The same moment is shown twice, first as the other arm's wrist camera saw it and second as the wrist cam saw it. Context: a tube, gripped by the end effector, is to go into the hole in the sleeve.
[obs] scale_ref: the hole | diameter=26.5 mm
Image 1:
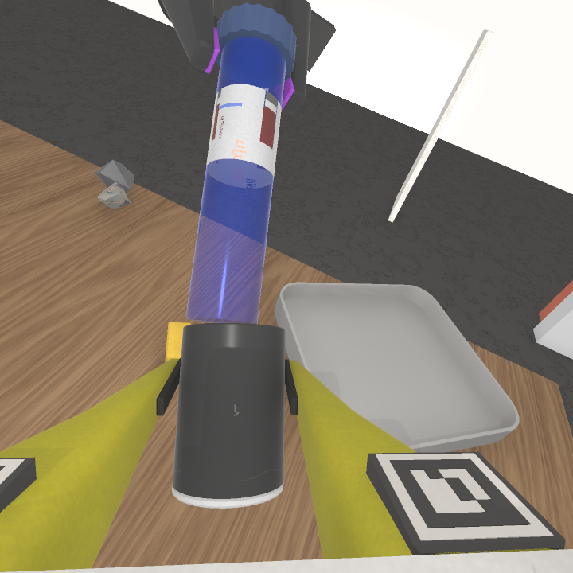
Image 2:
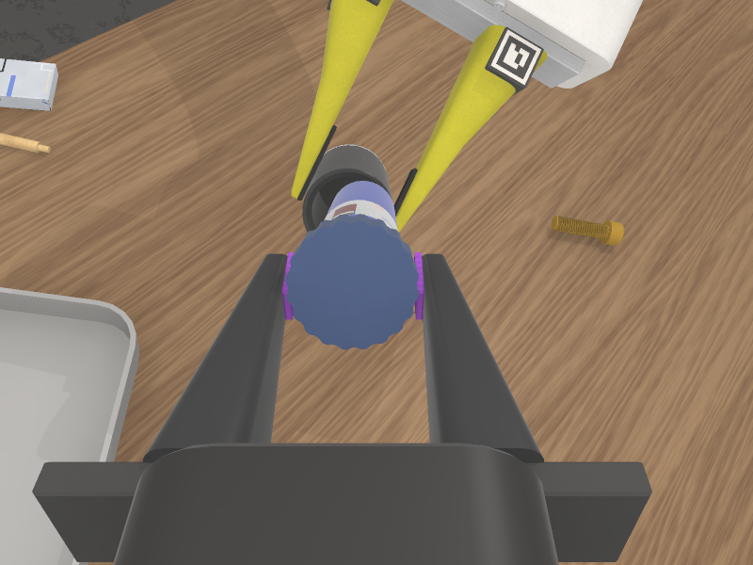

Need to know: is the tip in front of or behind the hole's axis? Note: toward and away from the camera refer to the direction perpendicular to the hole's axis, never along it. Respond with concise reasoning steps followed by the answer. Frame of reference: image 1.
Image 1: tip at [221, 323], hole at [235, 328]
Image 2: tip at [363, 212], hole at [348, 213]
Let g be the gap along the axis, d the offset away from image 1's camera, and s the offset to the right in image 1
s ≈ -4.5 mm
In image 1 it looks 1.7 mm out along the axis: 1.0 g - 0.1 d = 1.7
In image 2 it looks -0.9 mm out along the axis: 0.27 g + 0.9 d - 0.35 s = -0.9
Solving: g = 1.4 mm, d = -3.2 mm
So: In front

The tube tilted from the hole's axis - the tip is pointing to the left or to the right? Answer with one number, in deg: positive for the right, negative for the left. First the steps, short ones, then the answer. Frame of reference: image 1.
Tip at [221, 323]
50 mm back along its center line: [240, 175]
If it were straight, that would be at [228, 180]
The difference has a component of 11.3 px to the right
At about 2.95 px/mm, that's 11.3 / 2.95 = 3.8 mm
Its tail end leans asin(3.8 / 50) = 4° that way, so its tip points to the left
So: -4

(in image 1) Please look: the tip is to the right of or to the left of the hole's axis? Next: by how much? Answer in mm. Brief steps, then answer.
Tip at [221, 323], hole at [235, 328]
Gap along the axis ≈ 1.4 mm
Pushed straight in, it lands at [221, 327]
Its miss has a component of 13.8 px to the left
Scale that way ≈ 3.11 px/mm
Offset = 13.8 / 3.11 = 4.4 mm
So: 4.4 mm left

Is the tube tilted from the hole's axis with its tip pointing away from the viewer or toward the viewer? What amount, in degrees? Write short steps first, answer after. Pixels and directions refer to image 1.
Tip at [221, 323]
50 mm back along its center line: [240, 175]
If it were straight, that would be at [228, 180]
The difference has a component of 6.6 px toward the viewer
At about 1.42 px/mm, that's 6.6 / 1.42 = 4.6 mm
Its tail end leans asin(4.6 / 50) = 5° that way, so its tip points away from the viewer
So: 5° away
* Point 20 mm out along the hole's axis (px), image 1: [237, 270]
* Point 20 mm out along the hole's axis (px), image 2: [347, 230]
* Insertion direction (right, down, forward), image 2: [-0.03, -0.37, 0.93]
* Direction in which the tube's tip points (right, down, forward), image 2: [0.00, -0.26, 0.97]
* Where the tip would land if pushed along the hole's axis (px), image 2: [363, 211]
